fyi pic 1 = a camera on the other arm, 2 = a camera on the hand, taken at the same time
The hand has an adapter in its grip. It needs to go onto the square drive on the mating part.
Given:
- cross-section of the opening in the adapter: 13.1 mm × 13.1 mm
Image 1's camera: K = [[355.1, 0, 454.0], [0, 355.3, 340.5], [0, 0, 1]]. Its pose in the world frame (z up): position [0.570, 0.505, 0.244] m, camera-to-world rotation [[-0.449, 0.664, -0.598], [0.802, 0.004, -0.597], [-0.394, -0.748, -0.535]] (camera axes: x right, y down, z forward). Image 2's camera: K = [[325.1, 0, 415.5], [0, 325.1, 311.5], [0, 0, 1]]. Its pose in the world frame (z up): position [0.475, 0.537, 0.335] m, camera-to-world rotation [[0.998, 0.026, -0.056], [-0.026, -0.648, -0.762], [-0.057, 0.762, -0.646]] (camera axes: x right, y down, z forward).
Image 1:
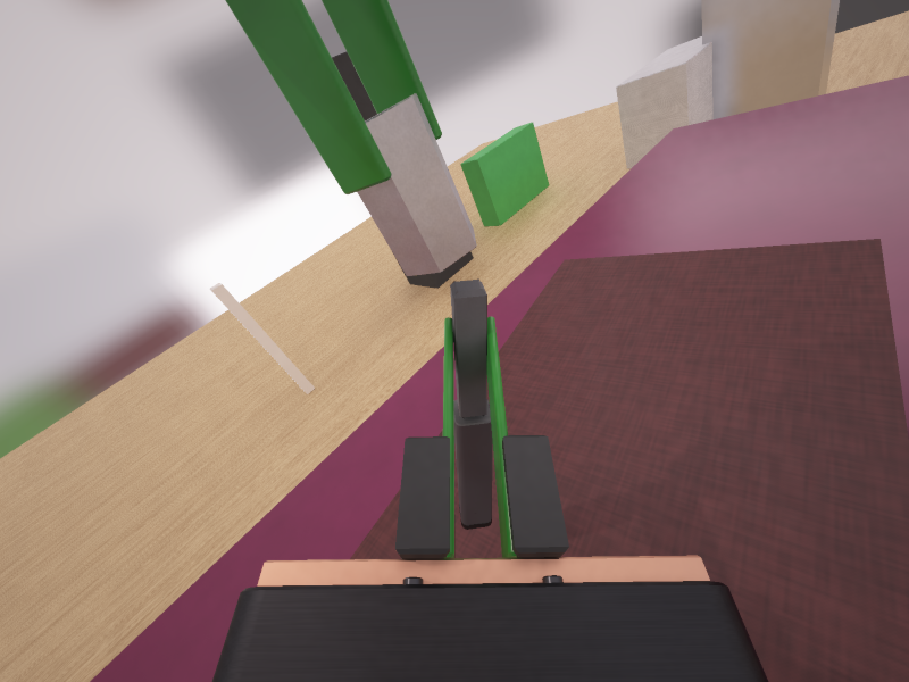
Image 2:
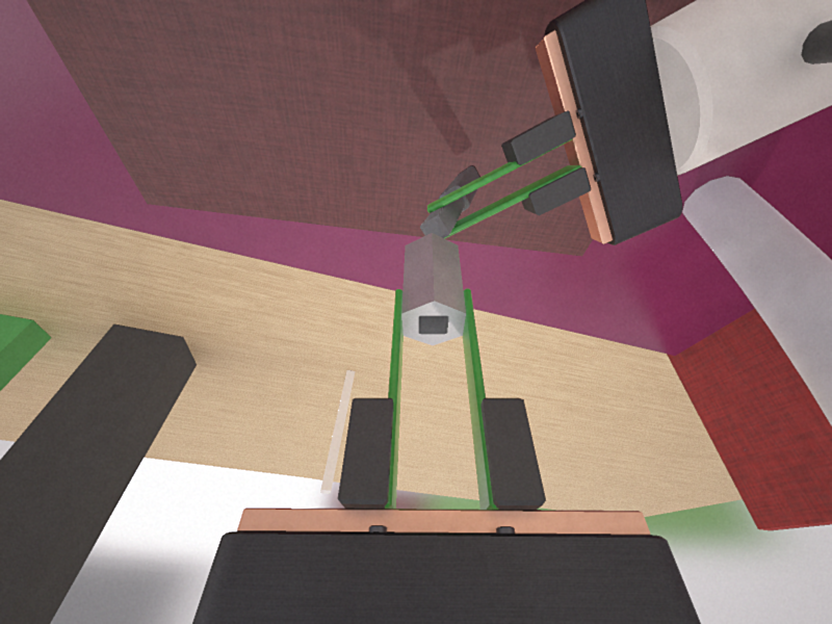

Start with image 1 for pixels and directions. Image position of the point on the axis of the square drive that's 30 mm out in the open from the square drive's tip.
(465, 201)
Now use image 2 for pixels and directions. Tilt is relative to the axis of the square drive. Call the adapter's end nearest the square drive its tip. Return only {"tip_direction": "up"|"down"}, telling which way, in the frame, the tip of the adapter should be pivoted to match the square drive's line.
{"tip_direction": "down"}
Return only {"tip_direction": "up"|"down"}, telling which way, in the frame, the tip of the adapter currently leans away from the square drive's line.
{"tip_direction": "up"}
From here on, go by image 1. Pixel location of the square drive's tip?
(467, 285)
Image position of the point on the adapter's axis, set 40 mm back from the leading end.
(385, 141)
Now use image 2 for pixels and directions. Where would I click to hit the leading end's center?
(431, 256)
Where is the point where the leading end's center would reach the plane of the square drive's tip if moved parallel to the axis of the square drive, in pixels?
(435, 248)
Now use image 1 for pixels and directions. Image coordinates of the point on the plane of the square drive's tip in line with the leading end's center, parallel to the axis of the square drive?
(443, 282)
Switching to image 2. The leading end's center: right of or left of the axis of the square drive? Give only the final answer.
right
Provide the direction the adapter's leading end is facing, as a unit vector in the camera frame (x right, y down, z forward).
[0.01, -0.76, 0.65]
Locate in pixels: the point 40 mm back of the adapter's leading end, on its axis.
(433, 313)
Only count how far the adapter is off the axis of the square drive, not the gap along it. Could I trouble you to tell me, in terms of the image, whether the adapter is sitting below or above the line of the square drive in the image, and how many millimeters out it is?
Below, 9.9 mm
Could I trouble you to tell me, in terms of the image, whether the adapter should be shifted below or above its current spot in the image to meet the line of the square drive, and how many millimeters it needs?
Above, 9.9 mm
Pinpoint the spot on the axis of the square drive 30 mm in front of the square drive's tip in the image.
(420, 252)
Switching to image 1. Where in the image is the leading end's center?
(441, 253)
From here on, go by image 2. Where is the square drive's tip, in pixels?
(433, 231)
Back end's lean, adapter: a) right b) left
a
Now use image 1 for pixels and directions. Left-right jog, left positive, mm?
-9.3 mm
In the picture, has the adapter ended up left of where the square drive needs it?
Yes
